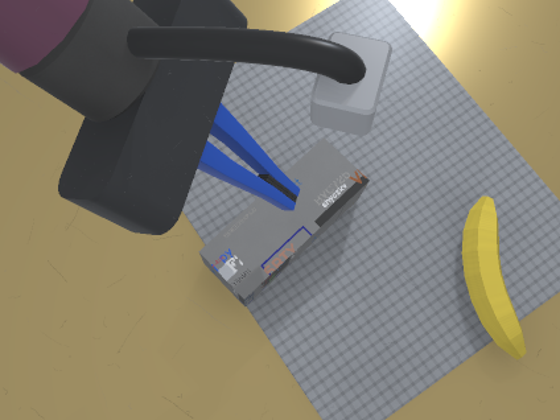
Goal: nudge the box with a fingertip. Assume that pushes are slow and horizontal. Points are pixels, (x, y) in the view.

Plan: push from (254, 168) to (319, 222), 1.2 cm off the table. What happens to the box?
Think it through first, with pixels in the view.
In the view, it goes mostly right.
The center of mass is at (283, 224).
The push's line passes above the center of mass.
Pushing right, above the center of mass, turns it clockwise.
Answer: It slides, and turns clockwise by about 35° (seen from above).
